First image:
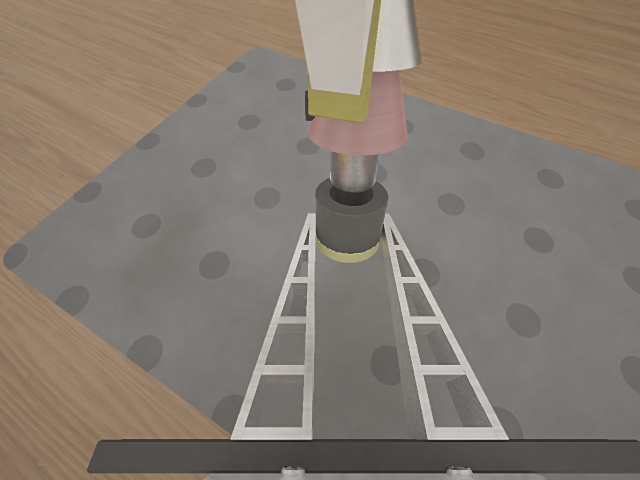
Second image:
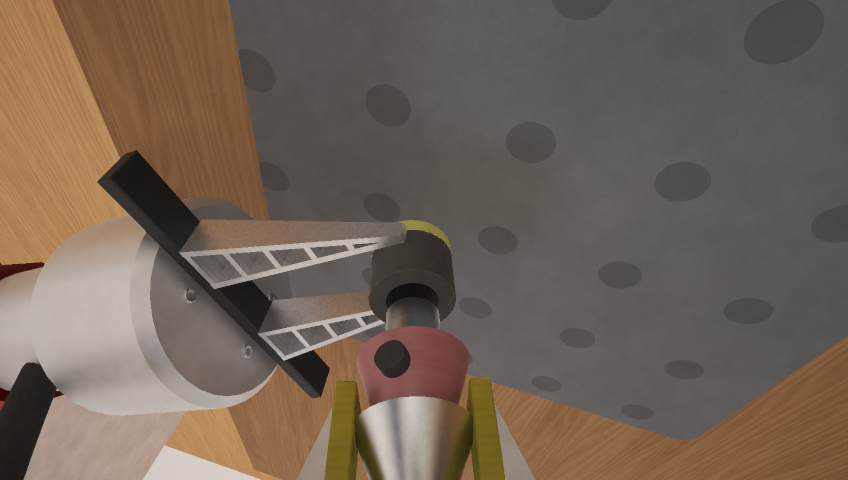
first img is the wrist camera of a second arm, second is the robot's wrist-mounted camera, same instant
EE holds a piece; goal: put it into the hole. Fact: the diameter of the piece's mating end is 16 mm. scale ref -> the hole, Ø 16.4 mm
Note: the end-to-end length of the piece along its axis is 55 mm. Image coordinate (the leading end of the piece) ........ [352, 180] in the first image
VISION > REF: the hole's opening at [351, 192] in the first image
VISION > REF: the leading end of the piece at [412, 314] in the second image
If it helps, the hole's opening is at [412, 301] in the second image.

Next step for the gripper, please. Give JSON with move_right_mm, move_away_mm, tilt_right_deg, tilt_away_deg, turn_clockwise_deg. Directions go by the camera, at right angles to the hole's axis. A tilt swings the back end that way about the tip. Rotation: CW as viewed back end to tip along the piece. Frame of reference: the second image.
{"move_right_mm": 0.0, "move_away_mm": 0.0, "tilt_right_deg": 0, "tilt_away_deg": 0, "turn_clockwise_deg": 0}
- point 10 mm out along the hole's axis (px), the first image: [353, 168]
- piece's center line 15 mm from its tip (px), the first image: [356, 140]
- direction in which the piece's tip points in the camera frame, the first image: [0.00, 0.74, 0.68]
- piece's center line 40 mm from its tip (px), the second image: [414, 441]
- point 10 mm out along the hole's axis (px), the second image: [412, 326]
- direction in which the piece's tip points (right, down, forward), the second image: [-0.03, -0.64, 0.76]
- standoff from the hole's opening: 5.1 mm
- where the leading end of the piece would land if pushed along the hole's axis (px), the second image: [412, 301]
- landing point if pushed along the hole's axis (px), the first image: [351, 192]
